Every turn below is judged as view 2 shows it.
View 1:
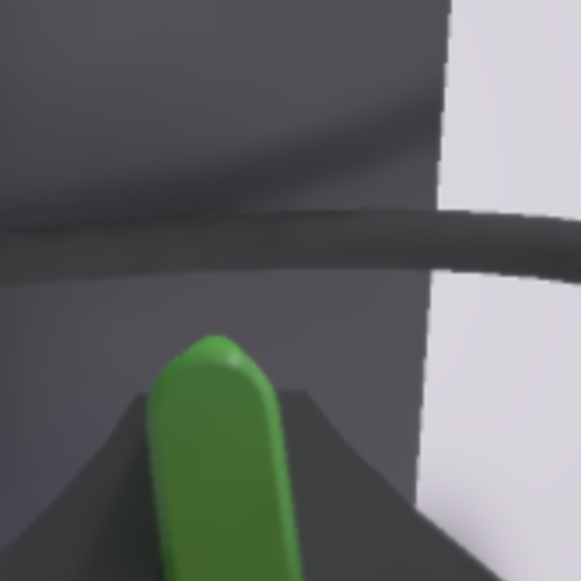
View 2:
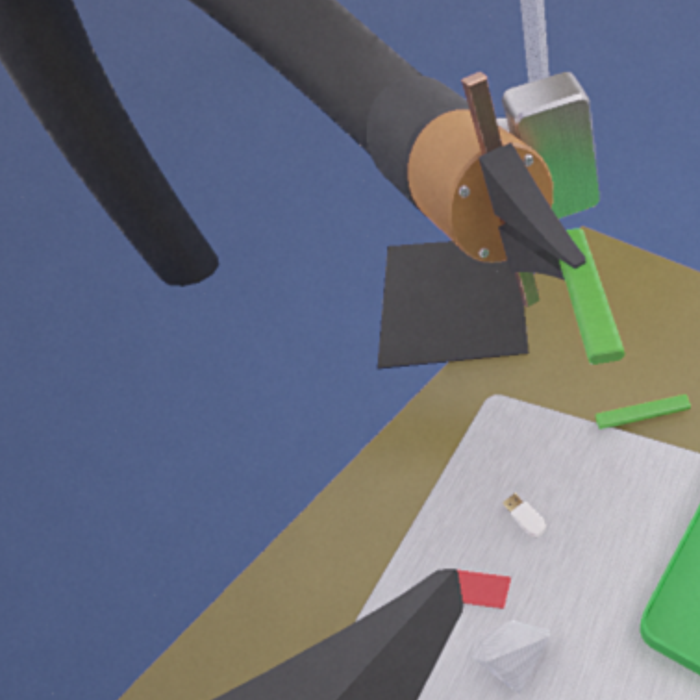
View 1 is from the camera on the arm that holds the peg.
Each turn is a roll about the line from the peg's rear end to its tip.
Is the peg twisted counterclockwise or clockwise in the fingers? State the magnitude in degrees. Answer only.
clockwise, 5 degrees
